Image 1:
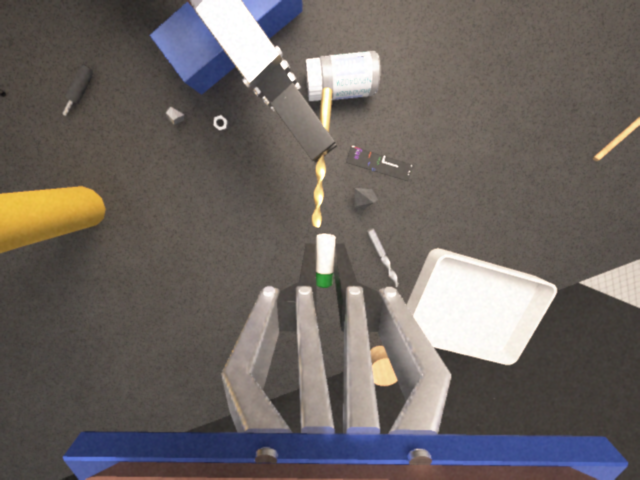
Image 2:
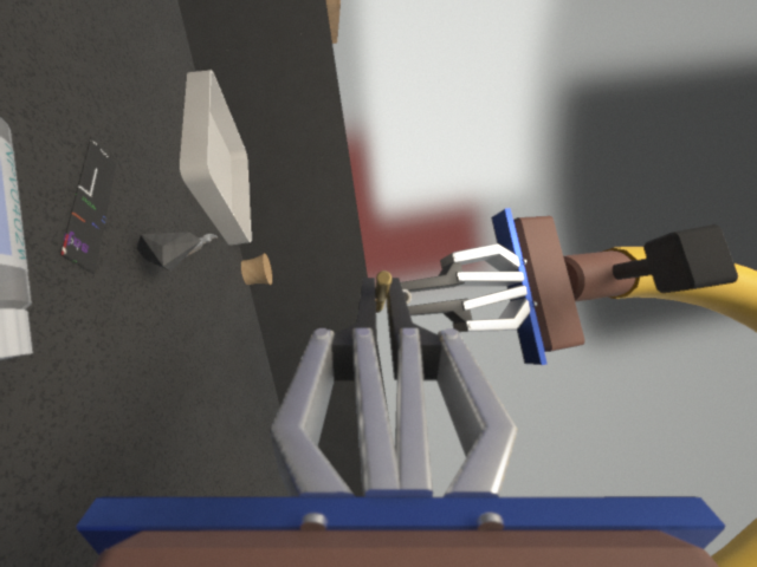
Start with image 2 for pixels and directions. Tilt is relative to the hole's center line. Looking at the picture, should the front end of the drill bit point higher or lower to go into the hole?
higher

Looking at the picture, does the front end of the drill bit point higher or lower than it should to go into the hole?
lower

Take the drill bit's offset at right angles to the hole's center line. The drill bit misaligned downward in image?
Yes

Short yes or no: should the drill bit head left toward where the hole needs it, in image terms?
No

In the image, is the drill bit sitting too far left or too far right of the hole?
Left

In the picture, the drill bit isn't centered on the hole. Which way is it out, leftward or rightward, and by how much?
Leftward, 17 mm
